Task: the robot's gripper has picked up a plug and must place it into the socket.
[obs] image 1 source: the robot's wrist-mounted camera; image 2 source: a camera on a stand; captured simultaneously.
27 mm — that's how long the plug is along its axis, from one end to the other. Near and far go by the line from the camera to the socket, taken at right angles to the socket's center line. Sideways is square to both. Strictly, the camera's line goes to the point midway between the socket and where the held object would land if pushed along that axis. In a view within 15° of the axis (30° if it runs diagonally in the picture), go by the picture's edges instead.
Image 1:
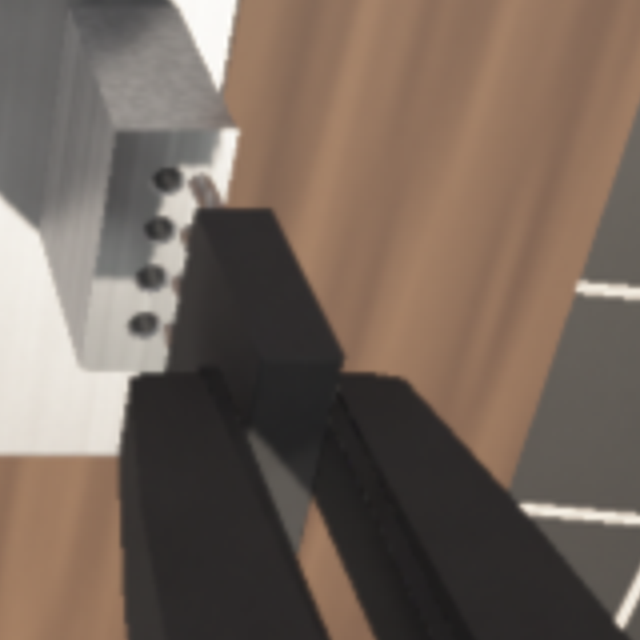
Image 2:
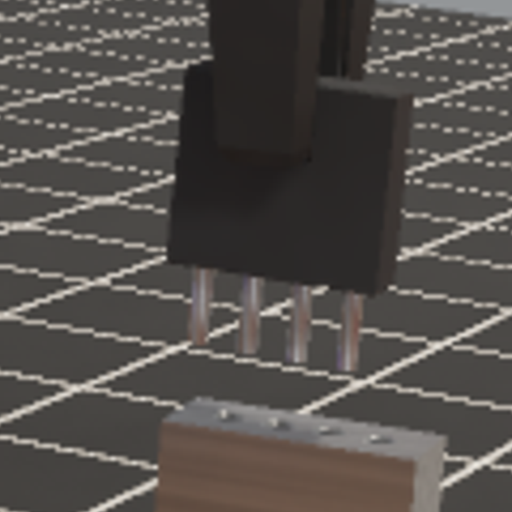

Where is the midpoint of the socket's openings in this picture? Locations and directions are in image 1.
[156, 255]

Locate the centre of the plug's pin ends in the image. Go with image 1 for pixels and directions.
[186, 258]

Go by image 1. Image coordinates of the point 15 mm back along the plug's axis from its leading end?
[234, 369]

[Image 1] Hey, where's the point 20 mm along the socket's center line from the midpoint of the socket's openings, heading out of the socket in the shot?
[209, 396]

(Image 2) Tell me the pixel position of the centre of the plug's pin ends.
[271, 355]

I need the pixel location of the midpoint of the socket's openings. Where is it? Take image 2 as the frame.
[304, 428]

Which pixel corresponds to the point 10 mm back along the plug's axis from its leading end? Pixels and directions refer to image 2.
[281, 253]

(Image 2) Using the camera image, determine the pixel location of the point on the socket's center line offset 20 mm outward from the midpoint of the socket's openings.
[319, 222]

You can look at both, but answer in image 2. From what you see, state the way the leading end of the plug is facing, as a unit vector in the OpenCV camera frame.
[-0.10, 0.99, 0.05]

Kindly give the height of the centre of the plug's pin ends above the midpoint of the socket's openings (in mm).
6.4 mm

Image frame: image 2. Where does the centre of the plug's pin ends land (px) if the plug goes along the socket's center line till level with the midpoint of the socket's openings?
[266, 420]

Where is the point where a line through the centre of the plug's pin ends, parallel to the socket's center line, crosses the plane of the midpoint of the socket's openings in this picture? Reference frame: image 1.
[169, 216]

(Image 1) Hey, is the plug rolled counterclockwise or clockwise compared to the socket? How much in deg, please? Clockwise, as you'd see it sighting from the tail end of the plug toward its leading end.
0 deg

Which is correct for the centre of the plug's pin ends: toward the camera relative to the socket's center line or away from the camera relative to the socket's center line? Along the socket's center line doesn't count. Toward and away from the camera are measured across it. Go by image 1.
toward

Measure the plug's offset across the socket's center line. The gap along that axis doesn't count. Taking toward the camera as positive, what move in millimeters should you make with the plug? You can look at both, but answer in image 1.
-3.4 mm

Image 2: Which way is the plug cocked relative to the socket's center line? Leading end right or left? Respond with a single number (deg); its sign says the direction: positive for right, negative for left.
-2
